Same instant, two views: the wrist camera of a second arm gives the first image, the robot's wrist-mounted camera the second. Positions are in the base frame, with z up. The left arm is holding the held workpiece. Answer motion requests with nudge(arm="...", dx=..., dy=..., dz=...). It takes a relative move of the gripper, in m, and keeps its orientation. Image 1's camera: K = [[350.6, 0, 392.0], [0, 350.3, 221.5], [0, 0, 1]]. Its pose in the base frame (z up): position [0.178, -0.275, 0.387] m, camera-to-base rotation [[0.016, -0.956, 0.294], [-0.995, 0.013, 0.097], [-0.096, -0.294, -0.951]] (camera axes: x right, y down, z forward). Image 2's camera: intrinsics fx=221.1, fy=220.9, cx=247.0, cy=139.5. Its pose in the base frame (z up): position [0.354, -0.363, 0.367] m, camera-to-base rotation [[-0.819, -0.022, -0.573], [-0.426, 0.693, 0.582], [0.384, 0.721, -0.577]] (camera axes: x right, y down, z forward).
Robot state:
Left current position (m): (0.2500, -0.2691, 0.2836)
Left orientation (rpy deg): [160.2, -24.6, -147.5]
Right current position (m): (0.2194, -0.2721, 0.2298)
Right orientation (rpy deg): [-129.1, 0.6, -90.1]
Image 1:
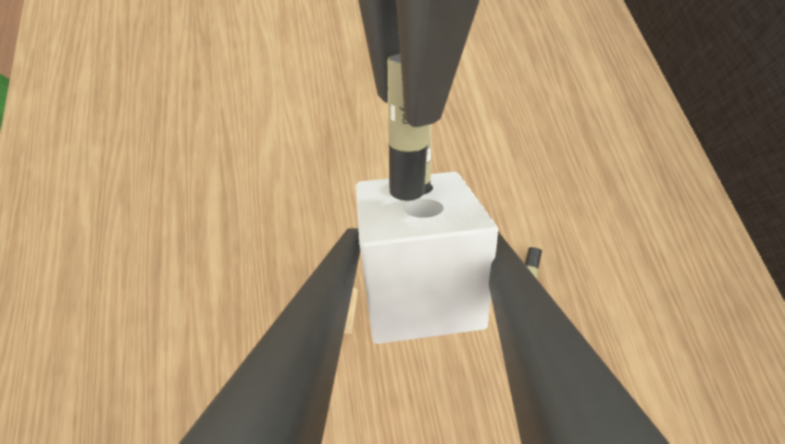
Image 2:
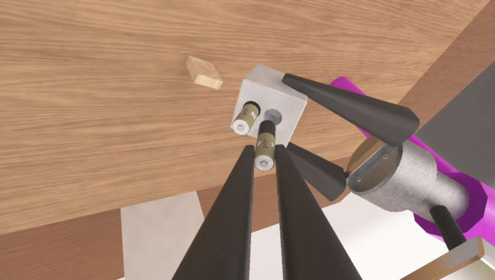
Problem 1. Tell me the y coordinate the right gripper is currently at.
-0.2721 m
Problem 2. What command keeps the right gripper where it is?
nudge(arm="right", dx=0.0000, dy=0.0000, dz=0.0000)
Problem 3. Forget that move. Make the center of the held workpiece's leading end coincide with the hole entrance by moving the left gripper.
nudge(arm="left", dx=-0.0051, dy=-0.0066, dz=-0.0057)
